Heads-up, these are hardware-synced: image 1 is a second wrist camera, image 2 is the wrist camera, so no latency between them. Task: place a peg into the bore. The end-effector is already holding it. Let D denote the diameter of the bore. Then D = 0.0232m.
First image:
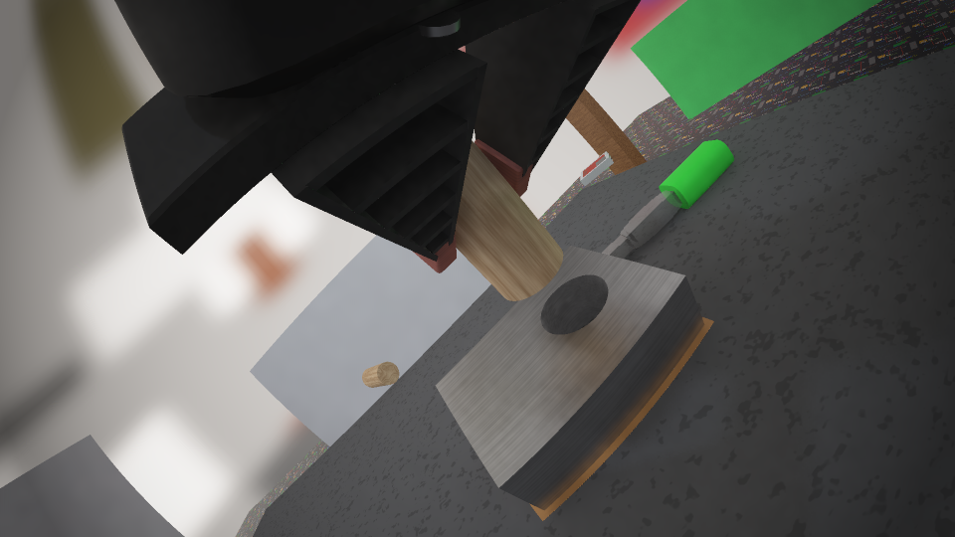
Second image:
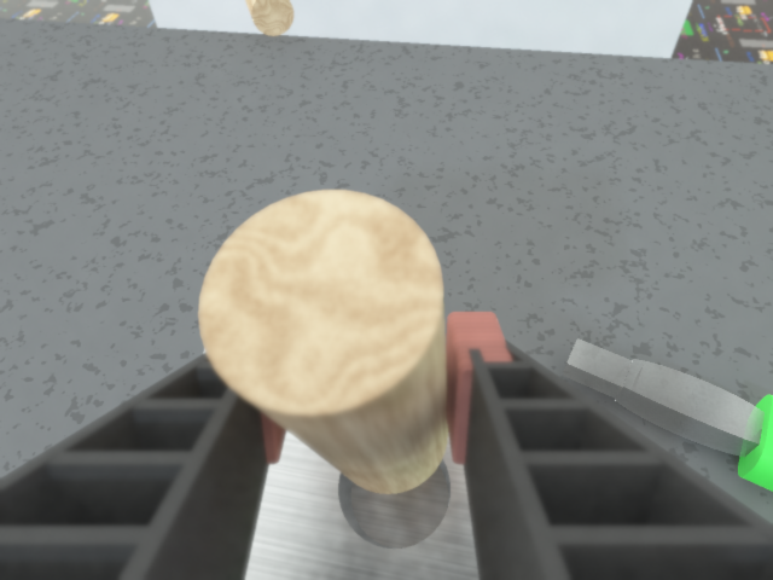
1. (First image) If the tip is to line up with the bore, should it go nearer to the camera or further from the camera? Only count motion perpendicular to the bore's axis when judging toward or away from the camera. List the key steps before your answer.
Tip at [531, 271], bore at [573, 303]
Gap along the axis ≈ 13.1 mm
Pushed straight in, it lands at [553, 299]
Its miss has a component of 14.8 px further from the camera
Scale that way ≈ 1.91 px/mm
Offset = 14.8 / 1.91 = 7.7 mm
Answer: nearer
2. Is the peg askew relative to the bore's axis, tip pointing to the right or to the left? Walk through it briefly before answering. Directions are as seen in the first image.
Tip at [531, 271]
30 mm back along its center line: [466, 198]
If it were straight, that would be at [469, 195]
The difference has a component of 4.0 px to the left
At about 3.73 px/mm, that's 4.0 / 3.73 = 1.1 mm
Its tail end leans asin(1.1 / 30) = 2° that way, so its tip points to the right
Answer: right
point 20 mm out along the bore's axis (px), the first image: [537, 256]
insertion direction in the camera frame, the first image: [0.61, 0.68, 0.40]
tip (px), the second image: [388, 431]
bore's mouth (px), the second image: [394, 486]
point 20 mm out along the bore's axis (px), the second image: [386, 475]
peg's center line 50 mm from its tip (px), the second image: [341, 337]
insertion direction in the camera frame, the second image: [0.08, 0.42, 0.91]
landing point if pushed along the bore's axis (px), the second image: [393, 442]
